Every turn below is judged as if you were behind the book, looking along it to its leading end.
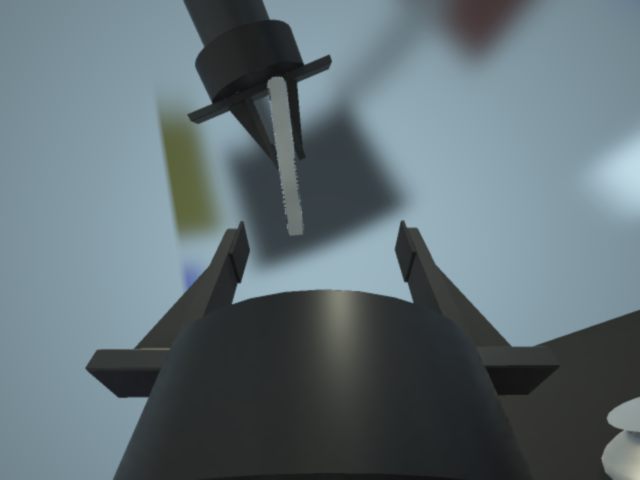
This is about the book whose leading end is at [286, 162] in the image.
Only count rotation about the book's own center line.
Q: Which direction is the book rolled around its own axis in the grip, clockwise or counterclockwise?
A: Counterclockwise
